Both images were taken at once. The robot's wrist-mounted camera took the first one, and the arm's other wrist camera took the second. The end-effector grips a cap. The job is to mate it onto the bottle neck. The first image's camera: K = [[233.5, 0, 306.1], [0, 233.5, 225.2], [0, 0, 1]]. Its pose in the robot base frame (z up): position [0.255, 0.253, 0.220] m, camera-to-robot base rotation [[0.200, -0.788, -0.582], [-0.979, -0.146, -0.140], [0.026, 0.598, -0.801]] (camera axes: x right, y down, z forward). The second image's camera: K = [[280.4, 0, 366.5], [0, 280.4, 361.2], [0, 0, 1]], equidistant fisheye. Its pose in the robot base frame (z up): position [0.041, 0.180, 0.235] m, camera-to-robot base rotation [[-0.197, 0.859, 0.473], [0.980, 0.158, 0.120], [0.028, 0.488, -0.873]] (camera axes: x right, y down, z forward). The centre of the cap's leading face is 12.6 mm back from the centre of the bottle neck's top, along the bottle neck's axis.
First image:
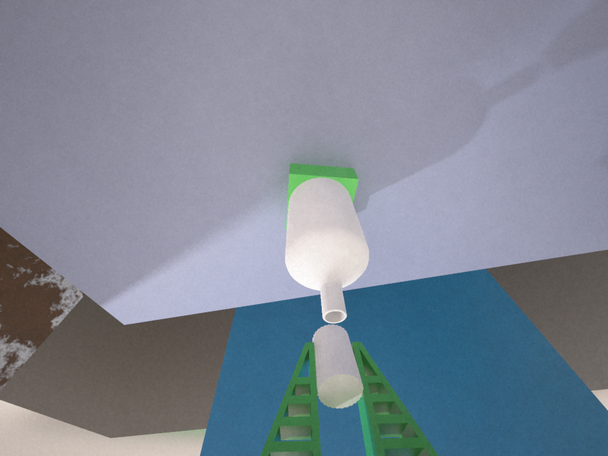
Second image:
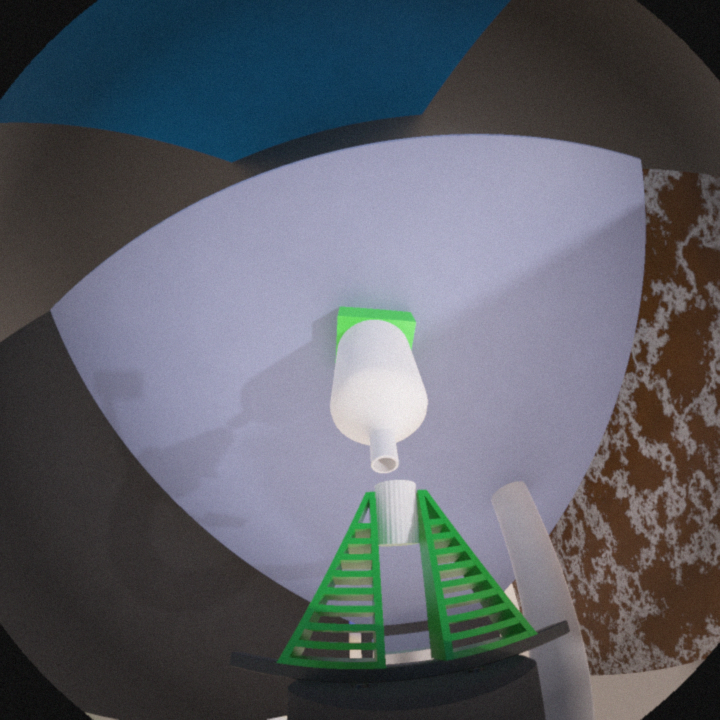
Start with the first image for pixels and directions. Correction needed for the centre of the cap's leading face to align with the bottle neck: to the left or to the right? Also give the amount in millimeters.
Right, 3.6 mm
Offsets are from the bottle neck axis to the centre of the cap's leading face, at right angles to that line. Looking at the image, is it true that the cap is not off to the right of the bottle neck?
Yes
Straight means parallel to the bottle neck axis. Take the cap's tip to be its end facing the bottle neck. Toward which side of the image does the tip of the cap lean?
Left
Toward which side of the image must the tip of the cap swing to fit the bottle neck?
Right
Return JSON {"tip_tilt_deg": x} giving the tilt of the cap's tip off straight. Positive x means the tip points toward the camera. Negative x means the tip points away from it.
{"tip_tilt_deg": -19.2}
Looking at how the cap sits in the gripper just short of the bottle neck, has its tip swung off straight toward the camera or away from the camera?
Its tip has swung 19.2° away from the camera.
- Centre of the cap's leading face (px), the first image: (330, 339)
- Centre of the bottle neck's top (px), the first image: (334, 316)
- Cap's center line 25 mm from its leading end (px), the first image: (339, 385)
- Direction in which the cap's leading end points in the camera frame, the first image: [-0.05, -0.29, 0.95]
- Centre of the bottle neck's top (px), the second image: (384, 465)
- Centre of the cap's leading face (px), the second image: (395, 485)
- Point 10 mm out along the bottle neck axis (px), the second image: (386, 481)
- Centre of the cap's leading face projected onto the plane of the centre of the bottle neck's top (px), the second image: (392, 465)
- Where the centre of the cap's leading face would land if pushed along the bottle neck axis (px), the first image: (328, 316)
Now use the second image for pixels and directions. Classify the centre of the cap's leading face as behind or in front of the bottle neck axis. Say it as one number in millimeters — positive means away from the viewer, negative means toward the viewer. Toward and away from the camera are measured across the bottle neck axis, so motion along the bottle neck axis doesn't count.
+0.7
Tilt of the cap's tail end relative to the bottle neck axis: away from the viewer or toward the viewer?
Away
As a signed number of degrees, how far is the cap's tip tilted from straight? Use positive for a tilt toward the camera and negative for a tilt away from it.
+19.3°
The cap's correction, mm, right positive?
-3.7 mm
